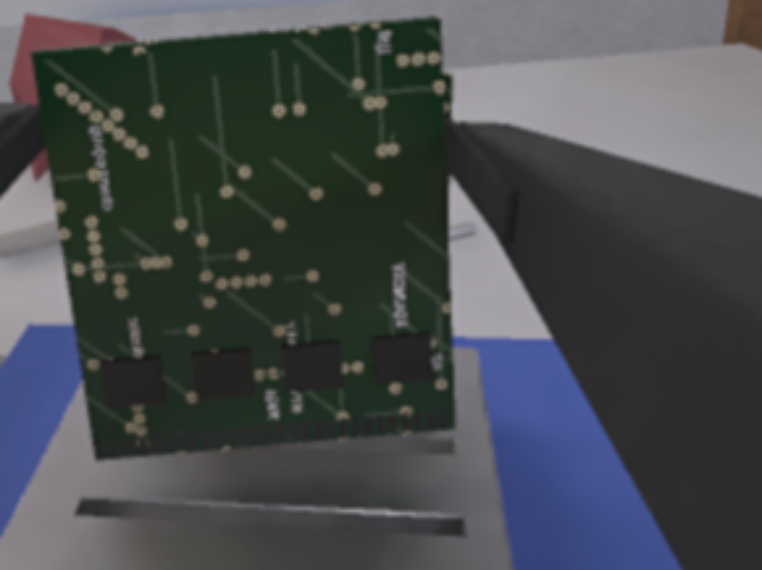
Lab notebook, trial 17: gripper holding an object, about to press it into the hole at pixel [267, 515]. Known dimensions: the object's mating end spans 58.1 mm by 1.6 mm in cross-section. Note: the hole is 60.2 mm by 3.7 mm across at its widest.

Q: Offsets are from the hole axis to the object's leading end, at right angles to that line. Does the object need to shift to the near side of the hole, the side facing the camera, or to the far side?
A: near

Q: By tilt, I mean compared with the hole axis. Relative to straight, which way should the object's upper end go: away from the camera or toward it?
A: Its upper end should go toward the camera.

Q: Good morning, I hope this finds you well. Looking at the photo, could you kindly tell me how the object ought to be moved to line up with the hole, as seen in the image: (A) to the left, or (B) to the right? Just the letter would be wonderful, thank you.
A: A

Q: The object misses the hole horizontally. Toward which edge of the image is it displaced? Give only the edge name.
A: right

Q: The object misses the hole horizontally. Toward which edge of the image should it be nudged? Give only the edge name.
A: left

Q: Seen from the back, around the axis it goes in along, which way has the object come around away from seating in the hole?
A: Counterclockwise

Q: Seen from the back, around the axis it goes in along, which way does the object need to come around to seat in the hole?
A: Clockwise

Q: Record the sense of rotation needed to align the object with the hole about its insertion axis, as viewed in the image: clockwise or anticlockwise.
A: clockwise

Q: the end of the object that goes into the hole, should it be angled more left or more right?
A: left
